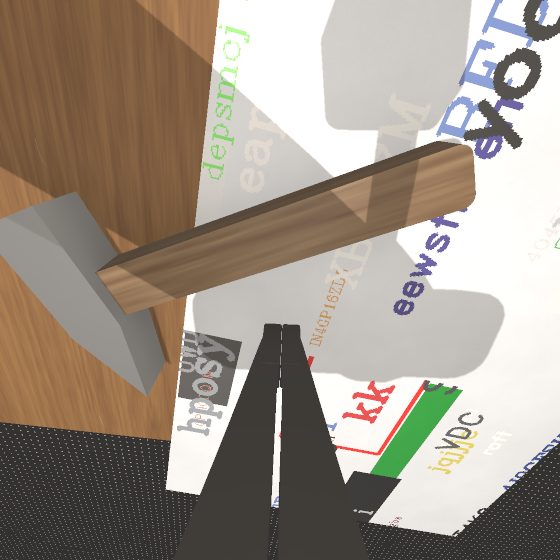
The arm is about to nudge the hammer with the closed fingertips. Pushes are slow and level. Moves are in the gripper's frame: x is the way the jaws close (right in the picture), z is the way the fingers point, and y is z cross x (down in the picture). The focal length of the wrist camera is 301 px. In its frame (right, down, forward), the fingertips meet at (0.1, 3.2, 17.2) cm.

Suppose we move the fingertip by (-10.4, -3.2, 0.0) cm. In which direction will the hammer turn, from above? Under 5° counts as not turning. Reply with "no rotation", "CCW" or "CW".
CCW

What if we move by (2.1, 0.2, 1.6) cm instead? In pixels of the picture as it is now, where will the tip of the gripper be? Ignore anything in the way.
(316, 323)

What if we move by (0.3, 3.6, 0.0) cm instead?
(284, 380)

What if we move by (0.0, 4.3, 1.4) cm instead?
(280, 372)

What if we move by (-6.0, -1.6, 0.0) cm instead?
(174, 308)

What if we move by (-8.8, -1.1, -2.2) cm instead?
(103, 338)
